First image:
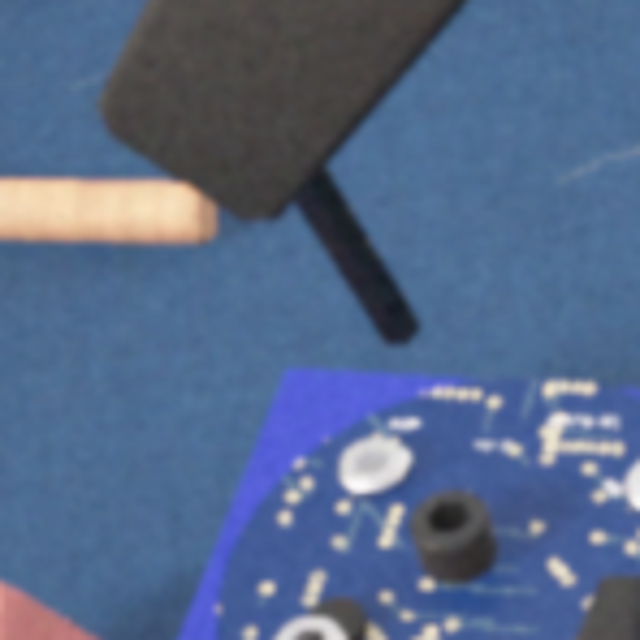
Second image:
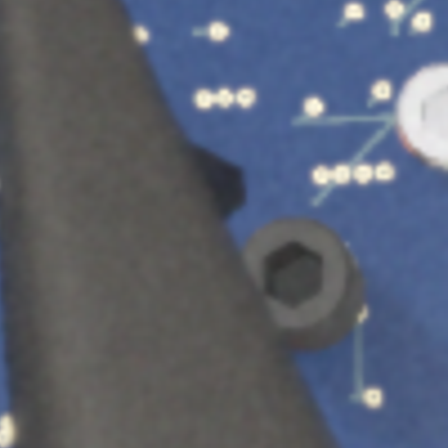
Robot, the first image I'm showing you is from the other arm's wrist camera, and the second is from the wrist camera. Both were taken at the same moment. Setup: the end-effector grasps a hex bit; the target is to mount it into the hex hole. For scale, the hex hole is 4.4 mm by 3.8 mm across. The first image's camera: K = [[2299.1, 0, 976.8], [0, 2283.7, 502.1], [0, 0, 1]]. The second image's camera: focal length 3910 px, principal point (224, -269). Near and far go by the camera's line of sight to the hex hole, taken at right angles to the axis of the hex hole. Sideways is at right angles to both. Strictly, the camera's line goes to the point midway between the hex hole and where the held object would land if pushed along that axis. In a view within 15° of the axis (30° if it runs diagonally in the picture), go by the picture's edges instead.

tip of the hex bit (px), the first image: (400, 328)
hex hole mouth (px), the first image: (448, 517)
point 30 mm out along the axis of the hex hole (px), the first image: (380, 289)
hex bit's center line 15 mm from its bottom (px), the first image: (344, 239)
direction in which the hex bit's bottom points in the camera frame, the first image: [0.06, 0.40, 0.91]
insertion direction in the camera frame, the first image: [0.01, 0.64, 0.77]
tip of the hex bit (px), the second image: (219, 192)
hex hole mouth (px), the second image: (292, 274)
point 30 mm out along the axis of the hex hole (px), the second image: (203, 159)
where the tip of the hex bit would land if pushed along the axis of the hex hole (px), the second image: (293, 286)
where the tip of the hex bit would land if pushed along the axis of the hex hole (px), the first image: (456, 517)
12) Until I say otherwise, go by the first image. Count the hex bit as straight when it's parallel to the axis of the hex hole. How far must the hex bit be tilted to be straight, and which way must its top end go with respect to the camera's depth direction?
14 degrees, top end away from the camera
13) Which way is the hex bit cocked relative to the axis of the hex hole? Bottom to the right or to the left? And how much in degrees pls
8° right
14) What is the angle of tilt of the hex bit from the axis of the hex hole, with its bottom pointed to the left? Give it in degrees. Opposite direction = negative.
-8
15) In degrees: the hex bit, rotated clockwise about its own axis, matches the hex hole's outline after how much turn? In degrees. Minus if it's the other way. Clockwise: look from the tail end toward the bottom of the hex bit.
+2
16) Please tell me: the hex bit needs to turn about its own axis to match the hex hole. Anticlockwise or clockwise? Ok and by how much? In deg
2° clockwise
